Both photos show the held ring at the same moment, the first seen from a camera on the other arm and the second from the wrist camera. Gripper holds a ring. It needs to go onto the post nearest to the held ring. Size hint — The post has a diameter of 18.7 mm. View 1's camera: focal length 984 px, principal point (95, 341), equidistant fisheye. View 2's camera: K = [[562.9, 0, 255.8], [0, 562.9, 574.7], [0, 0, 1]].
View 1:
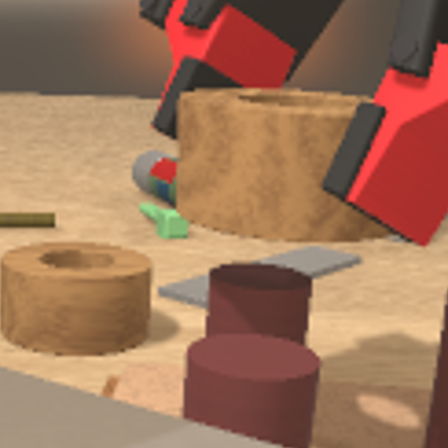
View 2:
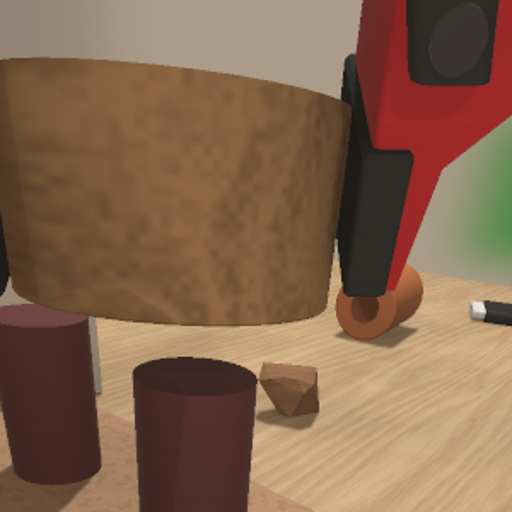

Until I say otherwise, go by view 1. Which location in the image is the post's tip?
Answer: (261, 275)

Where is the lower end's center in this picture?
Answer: (289, 215)

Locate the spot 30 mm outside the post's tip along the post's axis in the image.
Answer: (273, 109)

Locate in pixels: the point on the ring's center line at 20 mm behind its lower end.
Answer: (295, 102)

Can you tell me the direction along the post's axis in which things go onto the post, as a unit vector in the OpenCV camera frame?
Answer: [-0.03, 0.95, 0.33]

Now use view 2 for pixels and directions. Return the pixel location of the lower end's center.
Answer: (175, 294)

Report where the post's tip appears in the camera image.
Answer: (195, 374)

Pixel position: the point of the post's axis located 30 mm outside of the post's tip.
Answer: (199, 119)

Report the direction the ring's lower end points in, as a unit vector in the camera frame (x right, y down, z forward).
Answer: [-0.07, 0.82, 0.57]

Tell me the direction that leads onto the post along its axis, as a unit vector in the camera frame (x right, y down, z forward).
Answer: [-0.08, 0.80, 0.59]

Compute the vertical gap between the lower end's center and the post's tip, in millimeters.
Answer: 11.5 mm

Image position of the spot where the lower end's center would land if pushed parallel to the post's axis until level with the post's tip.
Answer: (176, 380)

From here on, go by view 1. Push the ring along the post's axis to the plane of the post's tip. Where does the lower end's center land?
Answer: (284, 277)

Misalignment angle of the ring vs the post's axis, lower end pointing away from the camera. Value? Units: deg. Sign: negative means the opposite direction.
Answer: 1

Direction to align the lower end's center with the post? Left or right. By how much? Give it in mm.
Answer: left, 4.2 mm

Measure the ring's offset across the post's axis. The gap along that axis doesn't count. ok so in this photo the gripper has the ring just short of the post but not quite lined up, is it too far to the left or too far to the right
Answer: too far to the right

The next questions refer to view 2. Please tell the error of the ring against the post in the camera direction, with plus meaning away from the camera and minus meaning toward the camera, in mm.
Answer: -3.1 mm
